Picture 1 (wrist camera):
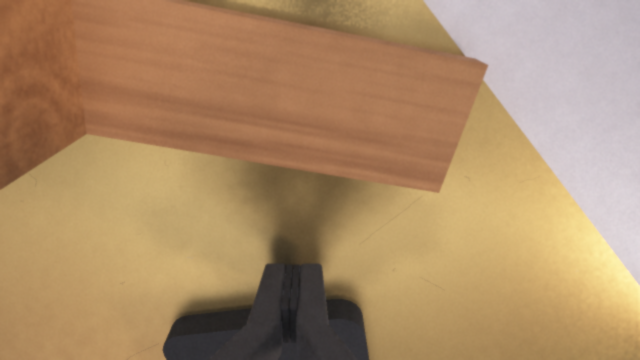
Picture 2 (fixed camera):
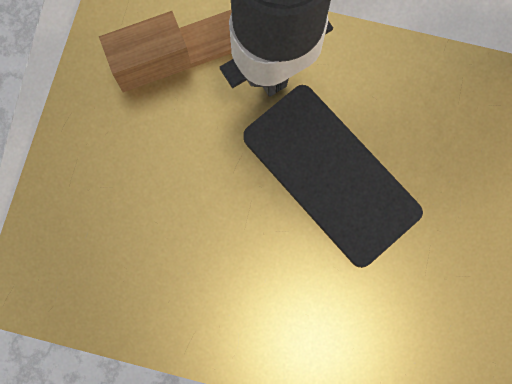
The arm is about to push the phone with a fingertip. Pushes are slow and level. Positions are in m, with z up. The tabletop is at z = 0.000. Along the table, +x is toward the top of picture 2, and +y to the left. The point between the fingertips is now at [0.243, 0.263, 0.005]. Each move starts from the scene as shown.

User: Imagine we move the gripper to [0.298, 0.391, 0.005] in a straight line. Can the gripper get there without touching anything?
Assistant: No.

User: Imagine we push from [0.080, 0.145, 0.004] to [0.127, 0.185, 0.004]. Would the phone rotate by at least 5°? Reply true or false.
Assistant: false

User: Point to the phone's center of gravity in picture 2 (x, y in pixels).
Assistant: [331, 174]

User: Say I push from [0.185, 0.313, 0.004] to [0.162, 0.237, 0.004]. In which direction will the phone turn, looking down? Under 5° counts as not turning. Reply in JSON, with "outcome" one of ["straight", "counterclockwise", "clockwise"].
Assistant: {"outcome": "clockwise"}

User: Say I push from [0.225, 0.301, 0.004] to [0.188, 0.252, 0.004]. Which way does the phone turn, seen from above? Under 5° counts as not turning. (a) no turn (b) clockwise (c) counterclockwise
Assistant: a

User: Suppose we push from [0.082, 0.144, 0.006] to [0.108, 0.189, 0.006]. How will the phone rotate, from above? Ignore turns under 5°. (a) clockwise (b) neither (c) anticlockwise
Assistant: a
